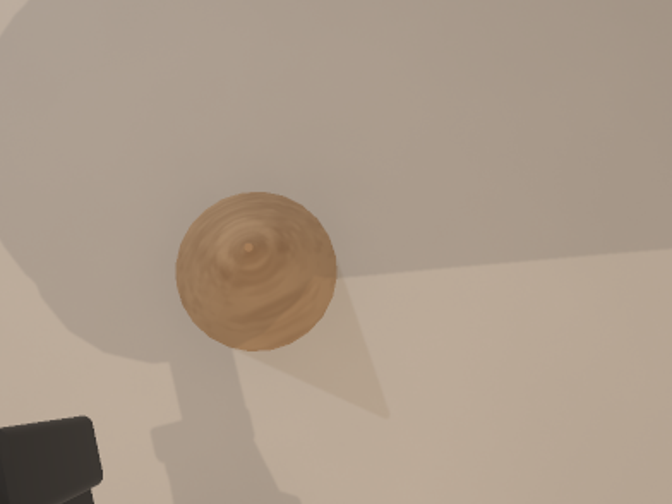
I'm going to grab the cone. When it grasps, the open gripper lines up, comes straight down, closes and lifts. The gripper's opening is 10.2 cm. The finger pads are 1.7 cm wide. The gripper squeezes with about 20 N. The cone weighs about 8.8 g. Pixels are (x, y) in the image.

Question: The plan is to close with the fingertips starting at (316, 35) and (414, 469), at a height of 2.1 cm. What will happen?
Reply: The fingers miss it, and close on air.
